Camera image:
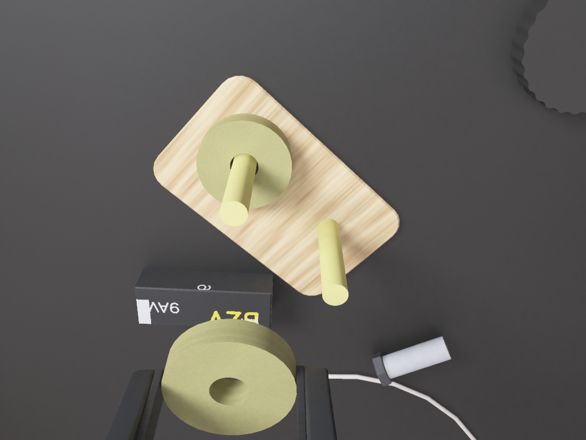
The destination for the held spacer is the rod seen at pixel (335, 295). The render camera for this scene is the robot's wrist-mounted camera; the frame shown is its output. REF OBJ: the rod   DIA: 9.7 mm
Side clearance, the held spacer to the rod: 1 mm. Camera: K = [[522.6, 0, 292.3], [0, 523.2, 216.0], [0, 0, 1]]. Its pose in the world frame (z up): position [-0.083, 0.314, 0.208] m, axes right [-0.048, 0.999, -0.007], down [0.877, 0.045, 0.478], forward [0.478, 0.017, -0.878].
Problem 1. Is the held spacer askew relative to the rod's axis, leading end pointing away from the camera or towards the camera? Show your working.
Leading end at x=232, y=366
10 mm back along its center line: x=229, y=393
If it were straight, that would be at x=228, y=392
The difference has a component of 1.0 px away from the camera
At about 2.51 px/mm, that's 1.0 / 2.51 = 0.4 mm
Its rear end leans asin(0.4 / 10) = 2° that way, so its leading end points towards the camera
Answer: Towards

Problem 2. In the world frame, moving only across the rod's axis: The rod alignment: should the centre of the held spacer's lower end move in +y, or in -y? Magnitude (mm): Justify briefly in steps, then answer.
Move right ≈ 33.8 mm, along [-0.03, 1.00, 0.00]
Move away from the camera ≈ 1.1 mm, along [1.00, 0.03, 0.00]
y: 33.8 × 1.0 + 1.1 × 0.03 = 33.8 mm
Answer: +y, 33.8 mm

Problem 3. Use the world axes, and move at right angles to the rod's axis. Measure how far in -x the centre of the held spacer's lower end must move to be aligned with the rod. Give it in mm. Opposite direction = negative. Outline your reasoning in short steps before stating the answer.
Move right ≈ 33.8 mm, along [-0.03, 1.00, 0.00]
Move away from the camera ≈ 1.1 mm, along [1.00, 0.03, 0.00]
x: 33.8 × -0.03 + 1.1 × 1.0 = 0.1 mm
Answer: -0.1

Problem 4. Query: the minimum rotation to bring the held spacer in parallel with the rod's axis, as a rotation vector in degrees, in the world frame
[1, -2, 0]

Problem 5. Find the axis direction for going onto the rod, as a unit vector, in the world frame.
[0.00, 0.00, -1.00]

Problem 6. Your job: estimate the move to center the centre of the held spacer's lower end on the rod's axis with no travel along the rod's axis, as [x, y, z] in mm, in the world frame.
[0.2, 33.8, 0.0]
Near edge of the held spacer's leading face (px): x=229, y=318
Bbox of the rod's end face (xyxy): [322, 284, 348, 305]
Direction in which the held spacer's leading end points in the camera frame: [-0.01, -0.51, 0.86]
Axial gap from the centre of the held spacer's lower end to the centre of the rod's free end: 38.1 mm
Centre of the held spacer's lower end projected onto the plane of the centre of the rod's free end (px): x=243, y=290
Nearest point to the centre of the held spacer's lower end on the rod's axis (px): x=343, y=371
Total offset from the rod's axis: 33.8 mm
